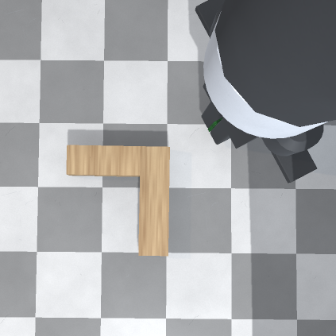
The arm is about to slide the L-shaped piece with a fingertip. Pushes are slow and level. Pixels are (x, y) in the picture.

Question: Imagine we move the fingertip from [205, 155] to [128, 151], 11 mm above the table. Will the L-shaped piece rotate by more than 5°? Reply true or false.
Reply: true
